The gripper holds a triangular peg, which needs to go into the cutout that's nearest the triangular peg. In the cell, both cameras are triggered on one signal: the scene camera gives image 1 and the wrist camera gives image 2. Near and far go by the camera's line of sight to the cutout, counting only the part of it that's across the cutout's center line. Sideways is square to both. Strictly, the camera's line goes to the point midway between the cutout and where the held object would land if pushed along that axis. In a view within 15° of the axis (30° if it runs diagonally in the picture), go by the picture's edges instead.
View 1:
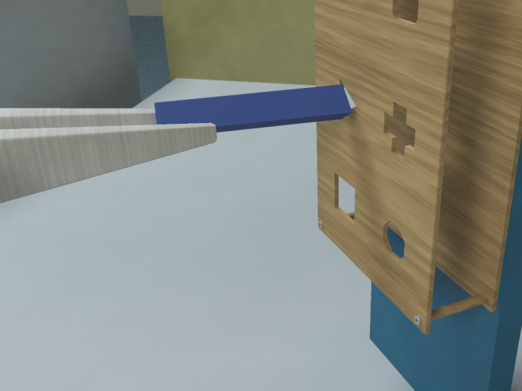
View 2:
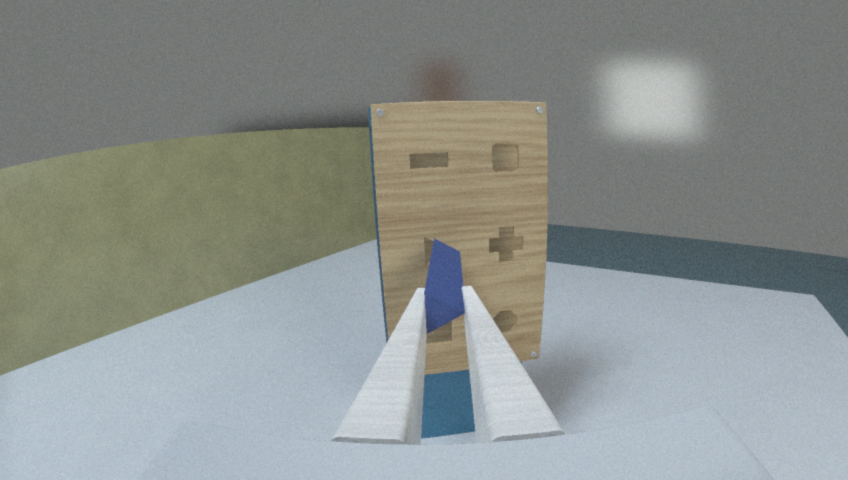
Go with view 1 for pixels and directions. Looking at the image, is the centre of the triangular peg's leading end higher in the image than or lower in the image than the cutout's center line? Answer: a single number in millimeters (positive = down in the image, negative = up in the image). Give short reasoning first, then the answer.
Tip at (345, 105), cutout at (345, 99)
Gap along the axis ≈ 3.1 mm
Pushed straight in, it lands at (350, 104)
Its miss has a component of 5.4 px down in the image
Scale that way ≈ 1.98 px/mm
Offset = 5.4 / 1.98 = 2.7 mm
Answer: +2.7
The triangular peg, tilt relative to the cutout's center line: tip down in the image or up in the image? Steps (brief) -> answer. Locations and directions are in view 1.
Tip at (345, 105)
50 mm back along its center line: (247, 115)
If it were straight, that would be at (252, 123)
The difference has a component of 9.2 px up in the image
At about 2.08 px/mm, that's 9.2 / 2.08 = 4.4 mm
Its back end leans asin(4.4 / 50) = 5° that way, so its tip points down in the image
Answer: Down
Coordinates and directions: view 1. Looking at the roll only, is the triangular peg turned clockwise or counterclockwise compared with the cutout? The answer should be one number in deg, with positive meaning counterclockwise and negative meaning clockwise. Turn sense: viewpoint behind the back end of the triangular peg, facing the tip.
0
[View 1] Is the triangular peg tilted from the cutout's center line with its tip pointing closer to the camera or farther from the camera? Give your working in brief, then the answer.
If it were straight, the triangular peg would be seen about 63° from end-on
It's seen about 72° from end-on
Its back end leans 72 - 63 = 9° farther from the camera, so its tip points closer to the camera
Answer: Closer
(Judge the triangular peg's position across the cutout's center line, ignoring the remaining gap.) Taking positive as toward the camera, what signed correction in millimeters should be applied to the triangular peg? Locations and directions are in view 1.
-5.3 mm
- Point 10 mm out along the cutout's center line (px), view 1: (327, 103)
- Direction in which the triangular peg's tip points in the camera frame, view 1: [0.98, -0.12, 0.16]
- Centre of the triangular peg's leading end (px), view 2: (443, 252)
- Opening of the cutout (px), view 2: (433, 250)
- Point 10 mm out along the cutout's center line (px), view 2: (435, 255)
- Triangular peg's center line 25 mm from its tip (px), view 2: (442, 263)
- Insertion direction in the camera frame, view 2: [-0.12, -0.24, 0.96]
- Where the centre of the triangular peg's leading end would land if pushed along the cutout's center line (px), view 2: (442, 250)
